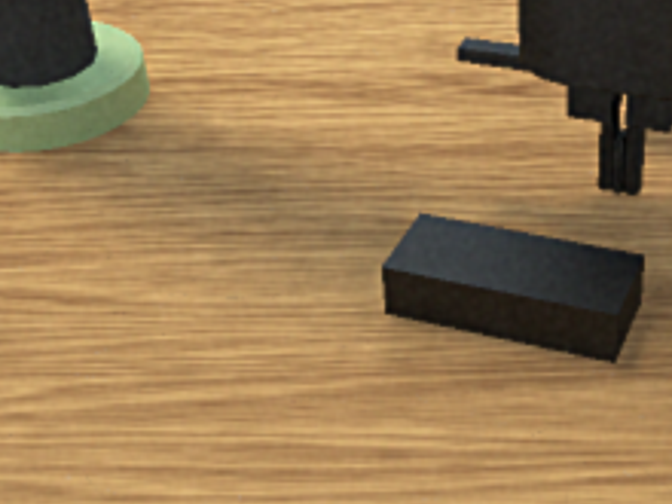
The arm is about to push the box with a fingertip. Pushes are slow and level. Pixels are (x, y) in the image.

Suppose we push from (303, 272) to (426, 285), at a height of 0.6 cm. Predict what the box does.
It slides along with almost no turn.

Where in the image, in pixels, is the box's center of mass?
(513, 284)

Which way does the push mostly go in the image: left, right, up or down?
right
